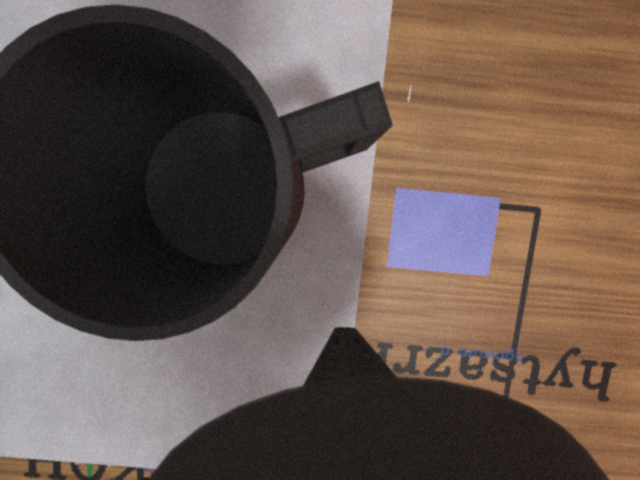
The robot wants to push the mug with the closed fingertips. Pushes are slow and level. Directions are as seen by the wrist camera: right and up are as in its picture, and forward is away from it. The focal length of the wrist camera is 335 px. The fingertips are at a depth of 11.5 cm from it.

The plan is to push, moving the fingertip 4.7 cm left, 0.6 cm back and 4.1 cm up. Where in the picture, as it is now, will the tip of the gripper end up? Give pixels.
[203, 216]

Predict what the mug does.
It slides, and turns clockwise by about 25° (seen from above).

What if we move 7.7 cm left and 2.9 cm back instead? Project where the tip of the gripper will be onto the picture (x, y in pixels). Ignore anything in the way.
[52, 370]

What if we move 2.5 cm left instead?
[273, 337]
